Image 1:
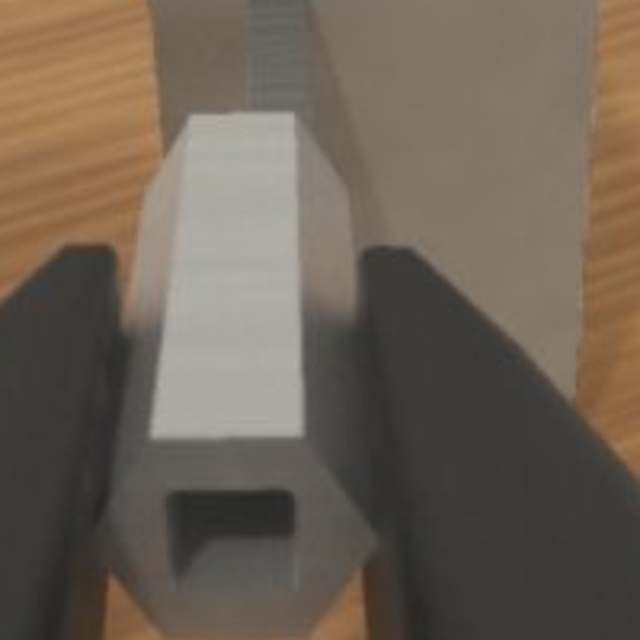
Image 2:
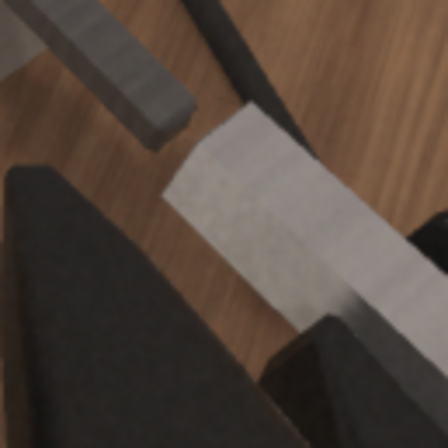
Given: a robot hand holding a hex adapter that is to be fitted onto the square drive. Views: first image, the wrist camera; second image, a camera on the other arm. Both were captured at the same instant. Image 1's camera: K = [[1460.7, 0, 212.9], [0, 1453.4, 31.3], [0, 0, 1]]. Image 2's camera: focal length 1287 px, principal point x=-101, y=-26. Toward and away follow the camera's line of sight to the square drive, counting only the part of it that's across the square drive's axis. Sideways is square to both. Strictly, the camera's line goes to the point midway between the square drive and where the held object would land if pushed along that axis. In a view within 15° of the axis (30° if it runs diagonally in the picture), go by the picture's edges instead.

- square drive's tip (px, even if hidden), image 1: x=284, y=224
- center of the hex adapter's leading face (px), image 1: x=246, y=190
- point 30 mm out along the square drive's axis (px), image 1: x=291, y=492
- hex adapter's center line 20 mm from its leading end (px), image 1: x=240, y=339
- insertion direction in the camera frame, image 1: [0.03, -0.46, 0.89]
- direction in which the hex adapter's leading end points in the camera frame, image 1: [0.04, -0.38, 0.93]
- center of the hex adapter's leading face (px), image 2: x=212, y=153
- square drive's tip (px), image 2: x=177, y=130
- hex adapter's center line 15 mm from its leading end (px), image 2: x=321, y=256
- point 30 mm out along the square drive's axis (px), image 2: x=382, y=338
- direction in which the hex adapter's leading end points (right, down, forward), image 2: [-0.61, -0.62, 0.49]
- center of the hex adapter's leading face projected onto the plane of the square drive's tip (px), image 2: x=173, y=114
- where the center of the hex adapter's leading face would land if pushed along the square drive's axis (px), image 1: x=246, y=150
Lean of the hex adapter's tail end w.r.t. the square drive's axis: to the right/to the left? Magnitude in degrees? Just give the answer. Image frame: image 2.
right, 2 deg
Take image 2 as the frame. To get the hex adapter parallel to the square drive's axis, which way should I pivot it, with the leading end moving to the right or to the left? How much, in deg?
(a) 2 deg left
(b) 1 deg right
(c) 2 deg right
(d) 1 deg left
c
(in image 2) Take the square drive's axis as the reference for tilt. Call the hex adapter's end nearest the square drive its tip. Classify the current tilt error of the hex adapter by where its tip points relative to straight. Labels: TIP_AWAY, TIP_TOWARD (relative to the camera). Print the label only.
TIP_AWAY
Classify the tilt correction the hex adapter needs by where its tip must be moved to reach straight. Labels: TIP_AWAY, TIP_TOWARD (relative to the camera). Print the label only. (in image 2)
TIP_TOWARD
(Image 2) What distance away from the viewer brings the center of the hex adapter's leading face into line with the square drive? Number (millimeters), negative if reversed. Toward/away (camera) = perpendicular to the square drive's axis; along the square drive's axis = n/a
7.8
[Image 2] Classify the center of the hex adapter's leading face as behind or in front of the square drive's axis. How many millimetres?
in front, 7.8 mm
